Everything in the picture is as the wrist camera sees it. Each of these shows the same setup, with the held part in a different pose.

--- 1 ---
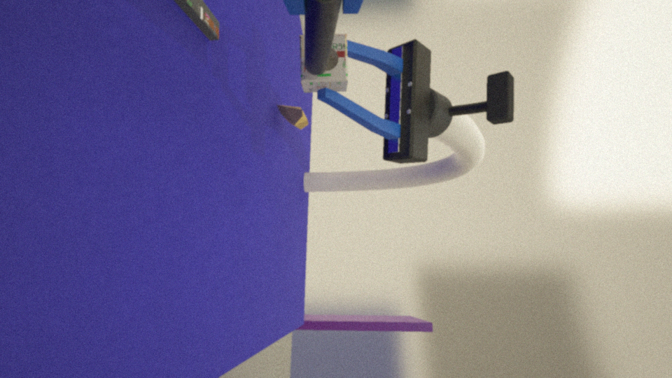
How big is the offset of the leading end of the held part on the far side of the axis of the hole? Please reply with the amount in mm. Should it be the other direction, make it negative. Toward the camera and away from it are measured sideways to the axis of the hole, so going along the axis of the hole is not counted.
-6.9

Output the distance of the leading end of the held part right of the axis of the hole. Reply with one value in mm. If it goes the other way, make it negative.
-9.1

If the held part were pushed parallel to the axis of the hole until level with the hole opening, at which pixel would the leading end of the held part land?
[316, 67]

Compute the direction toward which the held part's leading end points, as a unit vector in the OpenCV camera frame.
[-0.10, -0.03, 0.99]

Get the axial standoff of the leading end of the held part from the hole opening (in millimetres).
9.9 mm

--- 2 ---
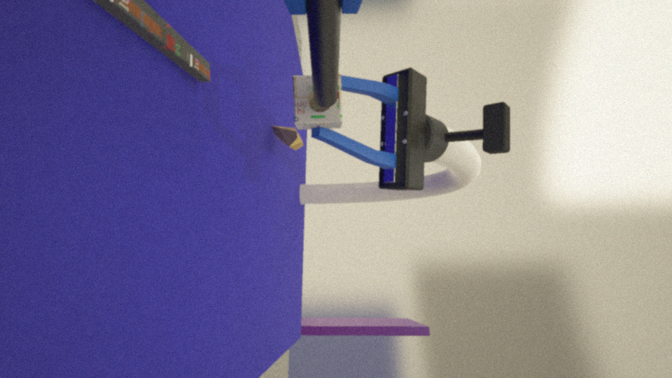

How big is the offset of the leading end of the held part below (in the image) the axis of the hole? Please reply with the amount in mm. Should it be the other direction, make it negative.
-0.5

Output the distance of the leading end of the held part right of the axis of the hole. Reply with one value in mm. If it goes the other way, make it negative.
4.9

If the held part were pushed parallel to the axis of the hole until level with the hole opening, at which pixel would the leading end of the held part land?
[325, 99]

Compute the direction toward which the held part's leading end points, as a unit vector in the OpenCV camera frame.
[-0.01, 0.31, 0.95]

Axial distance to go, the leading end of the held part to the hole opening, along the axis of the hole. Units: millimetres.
Unclear from nearly end-on: probably 4 to 33 mm. A side view would help.

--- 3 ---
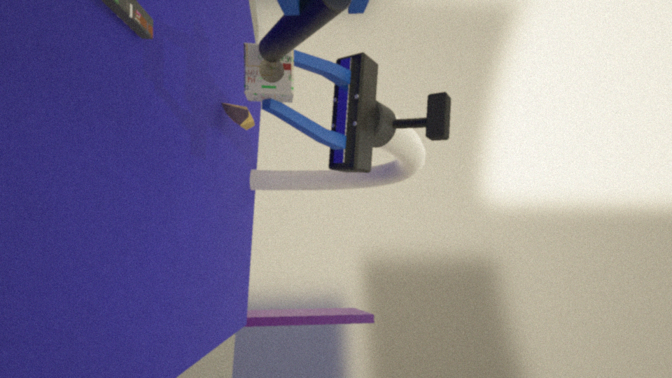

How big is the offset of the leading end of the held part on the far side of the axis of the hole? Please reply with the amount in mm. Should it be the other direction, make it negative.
12.6

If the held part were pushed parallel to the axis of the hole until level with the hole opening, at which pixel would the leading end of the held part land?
[271, 55]

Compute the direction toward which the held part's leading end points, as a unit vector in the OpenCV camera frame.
[-0.48, -0.11, 0.87]

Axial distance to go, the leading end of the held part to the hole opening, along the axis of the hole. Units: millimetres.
Unclear at this size: probably 8 to 38 mm. A closer look would help.

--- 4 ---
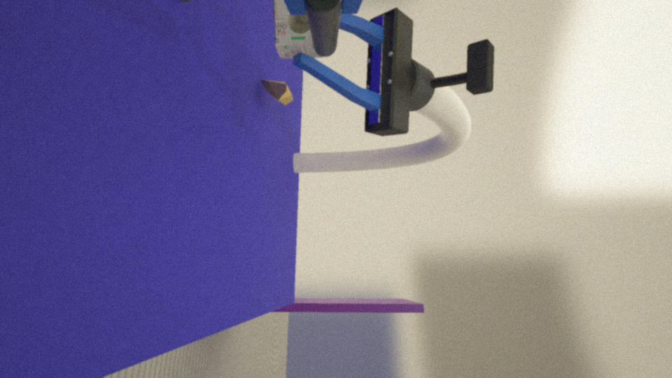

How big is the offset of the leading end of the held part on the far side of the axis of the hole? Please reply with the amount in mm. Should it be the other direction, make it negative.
-25.9

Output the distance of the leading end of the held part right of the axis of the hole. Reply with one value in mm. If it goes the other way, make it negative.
19.1

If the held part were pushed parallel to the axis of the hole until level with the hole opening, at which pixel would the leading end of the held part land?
[325, 48]

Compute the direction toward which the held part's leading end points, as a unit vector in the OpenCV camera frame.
[-0.02, -0.21, 0.98]

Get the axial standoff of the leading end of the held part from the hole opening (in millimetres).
9.8 mm
